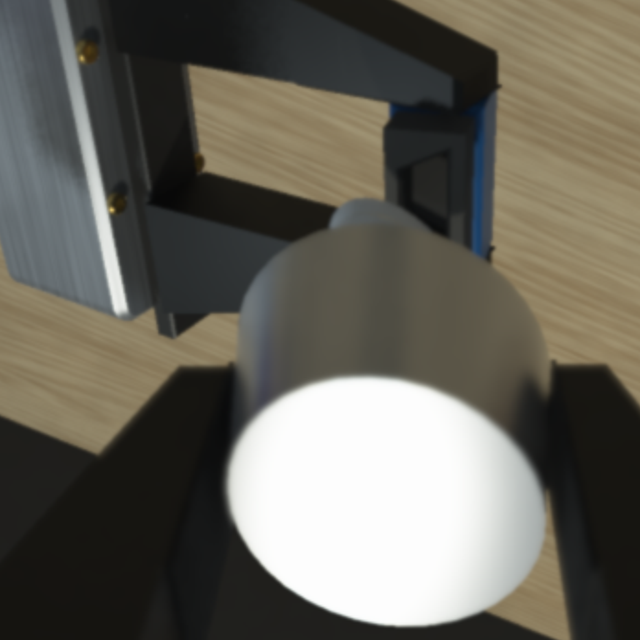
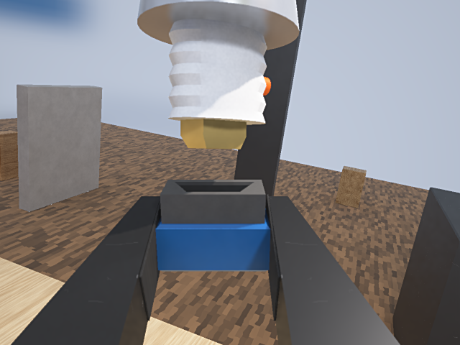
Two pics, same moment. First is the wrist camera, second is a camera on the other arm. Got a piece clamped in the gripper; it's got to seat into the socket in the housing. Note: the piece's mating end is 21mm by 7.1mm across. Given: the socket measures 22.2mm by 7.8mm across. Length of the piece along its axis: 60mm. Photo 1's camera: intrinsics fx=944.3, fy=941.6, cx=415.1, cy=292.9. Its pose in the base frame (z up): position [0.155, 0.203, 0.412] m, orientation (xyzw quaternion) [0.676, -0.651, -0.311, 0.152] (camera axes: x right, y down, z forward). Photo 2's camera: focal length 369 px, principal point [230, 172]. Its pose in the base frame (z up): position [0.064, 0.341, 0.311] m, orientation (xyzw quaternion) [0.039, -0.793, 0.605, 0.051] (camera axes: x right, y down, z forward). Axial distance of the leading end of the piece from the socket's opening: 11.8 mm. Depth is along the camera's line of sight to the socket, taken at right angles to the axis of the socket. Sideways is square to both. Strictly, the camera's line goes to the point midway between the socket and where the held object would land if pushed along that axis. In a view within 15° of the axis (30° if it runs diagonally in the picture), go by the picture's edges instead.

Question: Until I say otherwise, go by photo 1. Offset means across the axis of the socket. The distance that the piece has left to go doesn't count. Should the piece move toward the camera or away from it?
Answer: toward
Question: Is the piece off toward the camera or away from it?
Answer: away
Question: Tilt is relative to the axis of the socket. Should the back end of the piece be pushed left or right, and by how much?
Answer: Left, 12°
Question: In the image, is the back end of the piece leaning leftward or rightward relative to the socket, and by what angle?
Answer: Rightward, 12°
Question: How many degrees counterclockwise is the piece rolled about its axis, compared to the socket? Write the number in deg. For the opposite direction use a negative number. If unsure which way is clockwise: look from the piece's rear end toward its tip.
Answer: 32
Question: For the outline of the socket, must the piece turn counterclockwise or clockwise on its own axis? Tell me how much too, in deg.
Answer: clockwise, 32 degrees
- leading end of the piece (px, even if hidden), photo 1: [401, 250]
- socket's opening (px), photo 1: [423, 211]
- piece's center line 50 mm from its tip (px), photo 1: [391, 454]
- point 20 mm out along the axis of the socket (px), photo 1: [394, 266]
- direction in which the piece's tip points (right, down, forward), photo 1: [0.01, -0.53, 0.85]
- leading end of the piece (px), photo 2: [218, 148]
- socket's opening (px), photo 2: [213, 186]
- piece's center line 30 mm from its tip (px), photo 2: [220, 42]
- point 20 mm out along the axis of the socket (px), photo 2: [213, 119]
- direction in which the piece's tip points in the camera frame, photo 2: [-0.02, 1.00, 0.05]
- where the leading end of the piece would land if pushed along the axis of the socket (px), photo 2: [219, 187]
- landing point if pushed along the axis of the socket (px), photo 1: [418, 219]
